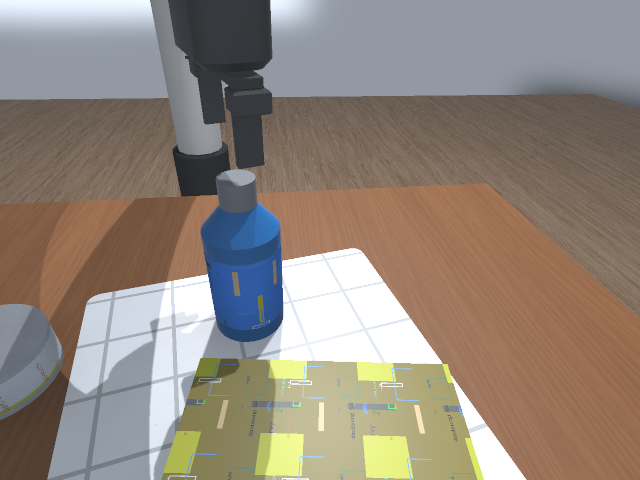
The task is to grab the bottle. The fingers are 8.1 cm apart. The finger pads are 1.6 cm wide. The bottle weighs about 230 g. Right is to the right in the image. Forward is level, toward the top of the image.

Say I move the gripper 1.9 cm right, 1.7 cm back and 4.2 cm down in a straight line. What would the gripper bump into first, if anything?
Nothing
